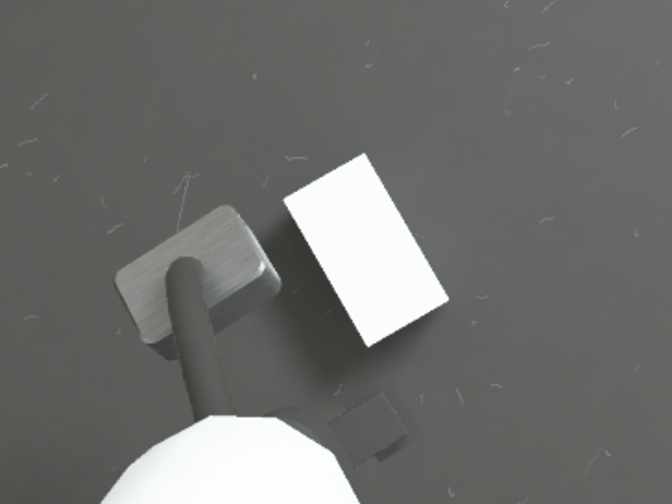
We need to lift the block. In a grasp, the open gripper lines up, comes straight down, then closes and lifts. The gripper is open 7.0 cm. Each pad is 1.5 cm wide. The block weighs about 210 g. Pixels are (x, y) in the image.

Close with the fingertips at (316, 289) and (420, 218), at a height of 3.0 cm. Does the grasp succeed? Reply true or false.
true
